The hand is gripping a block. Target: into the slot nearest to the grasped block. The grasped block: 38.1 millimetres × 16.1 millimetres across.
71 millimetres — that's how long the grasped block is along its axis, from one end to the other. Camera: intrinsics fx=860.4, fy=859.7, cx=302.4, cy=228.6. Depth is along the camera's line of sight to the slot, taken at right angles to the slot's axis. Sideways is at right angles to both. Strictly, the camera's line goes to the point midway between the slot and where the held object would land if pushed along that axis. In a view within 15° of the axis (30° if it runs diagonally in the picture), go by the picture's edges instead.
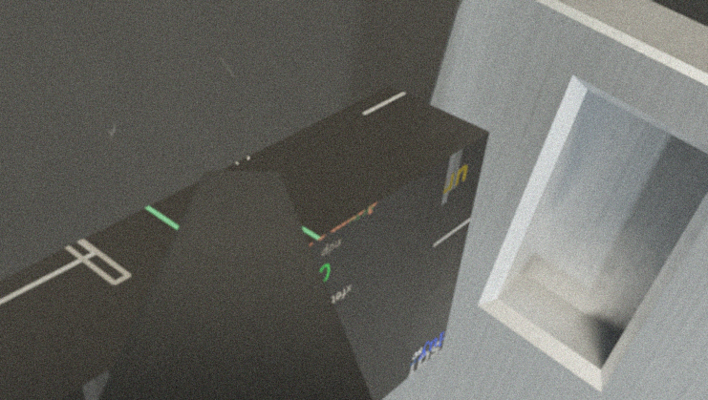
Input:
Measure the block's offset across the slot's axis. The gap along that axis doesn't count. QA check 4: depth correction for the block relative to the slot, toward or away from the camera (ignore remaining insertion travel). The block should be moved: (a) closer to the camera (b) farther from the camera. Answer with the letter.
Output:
a
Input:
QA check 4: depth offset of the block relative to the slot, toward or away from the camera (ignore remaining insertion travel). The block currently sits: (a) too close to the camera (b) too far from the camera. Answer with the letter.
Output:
b
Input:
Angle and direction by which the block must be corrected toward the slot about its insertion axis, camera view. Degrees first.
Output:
7° clockwise
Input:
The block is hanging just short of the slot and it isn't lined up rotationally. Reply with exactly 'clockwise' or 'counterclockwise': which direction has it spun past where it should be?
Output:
counterclockwise
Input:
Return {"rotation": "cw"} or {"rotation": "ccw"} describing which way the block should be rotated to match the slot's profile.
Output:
{"rotation": "cw"}
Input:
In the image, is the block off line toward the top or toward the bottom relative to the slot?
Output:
Toward the top
